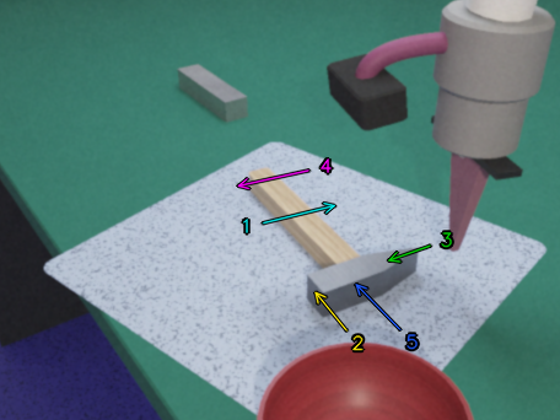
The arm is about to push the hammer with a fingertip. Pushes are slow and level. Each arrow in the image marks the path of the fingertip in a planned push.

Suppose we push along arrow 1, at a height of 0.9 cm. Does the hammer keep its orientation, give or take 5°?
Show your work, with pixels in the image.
The push goes from (263, 223) to (334, 205).
In the image, it goes mostly right.
The center of mass is at (351, 273).
The push's line passes above the center of mass.
Pushing right, above the center of mass, turns it clockwise.
Answer: No
